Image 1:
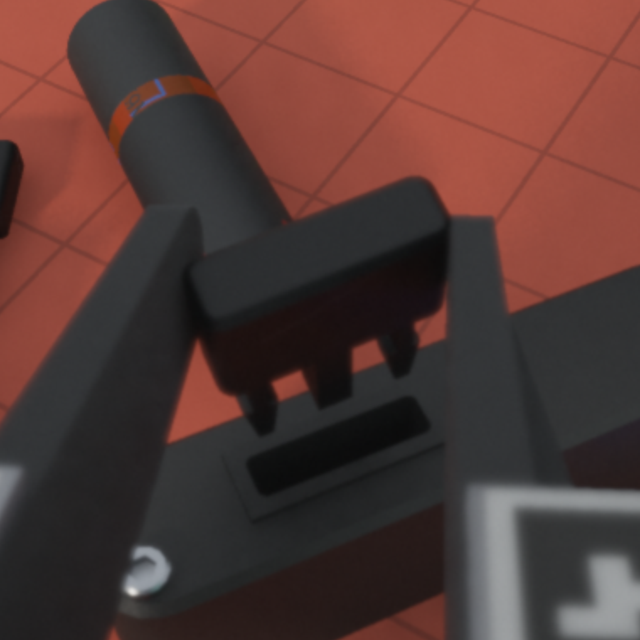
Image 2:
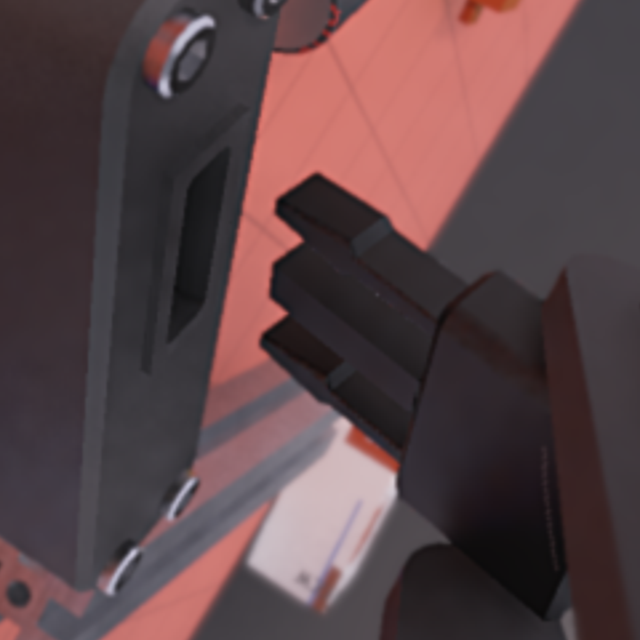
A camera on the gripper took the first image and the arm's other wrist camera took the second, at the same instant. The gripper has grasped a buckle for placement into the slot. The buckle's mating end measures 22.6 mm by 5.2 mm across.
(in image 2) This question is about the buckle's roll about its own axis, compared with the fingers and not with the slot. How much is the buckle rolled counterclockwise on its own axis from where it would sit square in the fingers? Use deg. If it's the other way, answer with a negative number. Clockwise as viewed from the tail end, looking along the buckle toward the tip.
27.5

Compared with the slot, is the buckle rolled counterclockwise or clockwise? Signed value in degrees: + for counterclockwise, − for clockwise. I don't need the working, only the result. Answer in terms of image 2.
-0.1

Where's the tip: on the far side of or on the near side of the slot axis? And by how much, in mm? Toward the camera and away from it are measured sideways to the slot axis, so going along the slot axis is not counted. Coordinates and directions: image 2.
2.8 mm to the far side

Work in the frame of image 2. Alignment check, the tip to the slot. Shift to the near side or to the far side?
Near side

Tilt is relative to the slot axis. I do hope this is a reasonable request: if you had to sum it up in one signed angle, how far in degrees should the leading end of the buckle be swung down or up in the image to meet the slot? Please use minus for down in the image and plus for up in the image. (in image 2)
-6.5°

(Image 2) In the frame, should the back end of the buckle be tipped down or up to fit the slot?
up

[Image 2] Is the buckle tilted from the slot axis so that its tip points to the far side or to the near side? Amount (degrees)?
10.5° to the far side
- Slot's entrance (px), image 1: x=339, y=444
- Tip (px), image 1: x=327, y=387
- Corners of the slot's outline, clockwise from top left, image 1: x=242, y=459, x=412, y=392, x=434, y=429, x=261, y=499
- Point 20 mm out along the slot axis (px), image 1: x=336, y=350
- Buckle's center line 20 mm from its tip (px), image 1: x=323, y=318
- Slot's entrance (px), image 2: x=197, y=250
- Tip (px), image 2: x=287, y=263
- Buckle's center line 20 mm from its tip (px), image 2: x=458, y=399
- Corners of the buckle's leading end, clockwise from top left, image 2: x=275, y=198, x=318, y=168, x=297, y=319, x=258, y=348
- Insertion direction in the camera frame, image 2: [-0.85, -0.49, 0.20]
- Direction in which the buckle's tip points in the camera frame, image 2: [-0.75, -0.54, 0.38]
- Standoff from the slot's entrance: 6.8 mm
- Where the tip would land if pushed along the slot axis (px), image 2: x=224, y=225
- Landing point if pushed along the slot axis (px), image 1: x=329, y=417

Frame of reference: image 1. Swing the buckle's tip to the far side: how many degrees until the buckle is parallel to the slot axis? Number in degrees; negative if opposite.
-12.4
